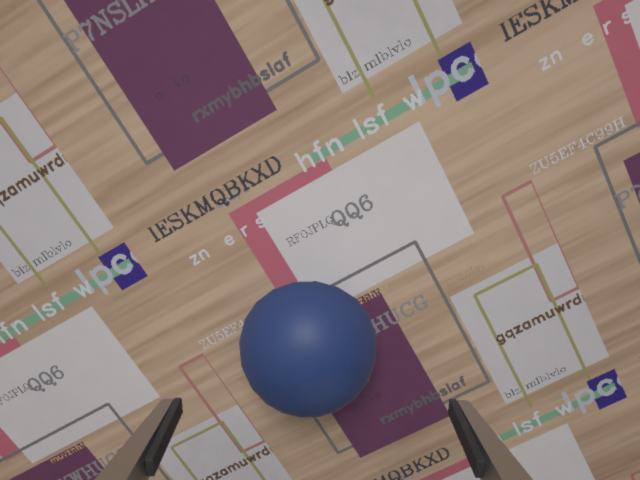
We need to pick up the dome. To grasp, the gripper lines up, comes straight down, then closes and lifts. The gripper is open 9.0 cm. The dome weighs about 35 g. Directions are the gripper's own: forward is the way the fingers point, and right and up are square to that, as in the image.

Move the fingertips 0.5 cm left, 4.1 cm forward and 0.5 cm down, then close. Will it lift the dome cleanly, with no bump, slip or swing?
Yes.

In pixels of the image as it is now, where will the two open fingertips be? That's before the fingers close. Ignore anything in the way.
[199, 356] and [410, 357]

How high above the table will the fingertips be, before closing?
0.9 cm
